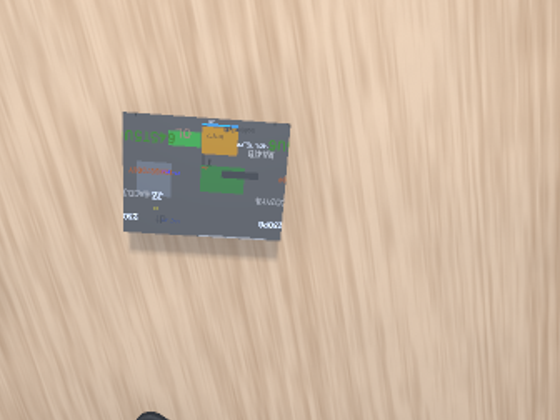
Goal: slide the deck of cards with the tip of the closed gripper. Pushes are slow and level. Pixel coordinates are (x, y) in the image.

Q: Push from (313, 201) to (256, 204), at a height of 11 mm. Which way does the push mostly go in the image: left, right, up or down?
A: left

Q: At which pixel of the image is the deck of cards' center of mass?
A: (205, 178)

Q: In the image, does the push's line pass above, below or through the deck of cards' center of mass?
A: Below it

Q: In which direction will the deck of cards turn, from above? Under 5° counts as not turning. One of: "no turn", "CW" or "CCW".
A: CW
